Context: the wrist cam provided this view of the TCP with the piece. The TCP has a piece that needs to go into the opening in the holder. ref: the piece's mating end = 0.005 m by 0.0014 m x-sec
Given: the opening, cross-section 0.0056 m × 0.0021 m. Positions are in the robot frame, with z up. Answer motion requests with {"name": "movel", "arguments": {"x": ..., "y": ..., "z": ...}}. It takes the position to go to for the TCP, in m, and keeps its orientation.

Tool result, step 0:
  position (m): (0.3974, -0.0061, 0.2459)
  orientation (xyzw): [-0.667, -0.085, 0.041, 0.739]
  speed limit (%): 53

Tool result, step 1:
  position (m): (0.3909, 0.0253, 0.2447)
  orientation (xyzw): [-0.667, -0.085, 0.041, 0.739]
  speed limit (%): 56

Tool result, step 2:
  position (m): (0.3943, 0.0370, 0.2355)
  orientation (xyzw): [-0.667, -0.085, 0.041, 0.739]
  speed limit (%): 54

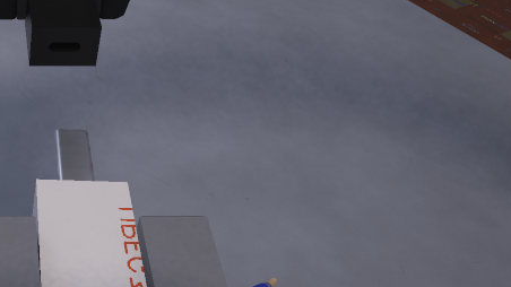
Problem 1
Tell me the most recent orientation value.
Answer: [-0.667, -0.085, 0.041, 0.739]
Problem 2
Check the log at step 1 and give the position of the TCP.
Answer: (0.3909, 0.0253, 0.2447)
